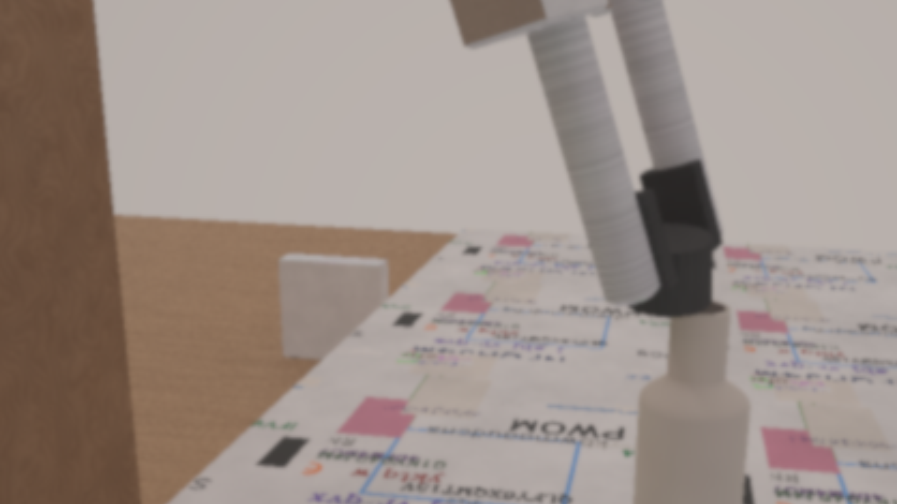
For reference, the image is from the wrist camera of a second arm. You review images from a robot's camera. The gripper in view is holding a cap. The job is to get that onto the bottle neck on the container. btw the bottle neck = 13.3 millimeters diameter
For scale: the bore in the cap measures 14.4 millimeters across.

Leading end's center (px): (668, 299)
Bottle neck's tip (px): (701, 306)
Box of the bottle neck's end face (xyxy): [671, 298, 731, 315]
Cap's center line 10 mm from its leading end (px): (668, 257)
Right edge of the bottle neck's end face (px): (731, 308)
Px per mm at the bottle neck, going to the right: 4.6
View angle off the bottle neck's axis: 73.7°
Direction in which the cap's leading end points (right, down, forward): [0.04, 0.93, 0.38]
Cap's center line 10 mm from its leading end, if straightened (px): (670, 256)
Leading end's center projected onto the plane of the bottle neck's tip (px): (667, 306)
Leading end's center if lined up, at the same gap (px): (701, 300)
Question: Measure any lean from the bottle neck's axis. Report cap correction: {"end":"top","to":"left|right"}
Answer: {"end":"top","to":"right"}
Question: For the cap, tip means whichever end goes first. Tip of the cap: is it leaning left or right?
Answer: Right.
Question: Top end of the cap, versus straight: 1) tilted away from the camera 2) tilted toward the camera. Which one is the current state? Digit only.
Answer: 2
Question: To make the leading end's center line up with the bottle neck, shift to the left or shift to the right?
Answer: Right
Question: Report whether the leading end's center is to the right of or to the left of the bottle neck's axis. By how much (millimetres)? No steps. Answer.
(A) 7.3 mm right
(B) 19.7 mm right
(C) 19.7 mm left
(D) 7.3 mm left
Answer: D
